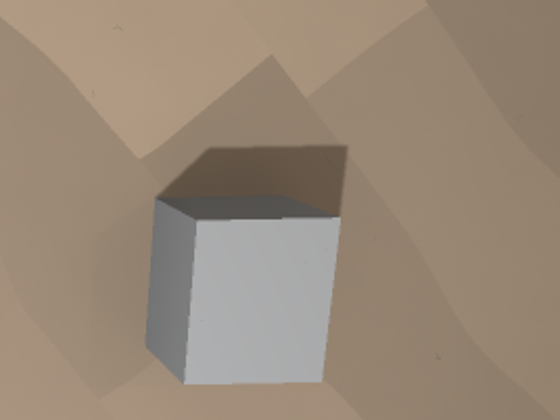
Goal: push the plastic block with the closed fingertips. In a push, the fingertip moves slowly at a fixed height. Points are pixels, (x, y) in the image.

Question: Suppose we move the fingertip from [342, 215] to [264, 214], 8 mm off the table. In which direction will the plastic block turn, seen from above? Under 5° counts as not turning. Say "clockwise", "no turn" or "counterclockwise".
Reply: counterclockwise

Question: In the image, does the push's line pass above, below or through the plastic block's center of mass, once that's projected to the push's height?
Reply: Above it

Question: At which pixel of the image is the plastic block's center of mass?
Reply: [235, 286]

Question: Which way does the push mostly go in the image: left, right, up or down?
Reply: left
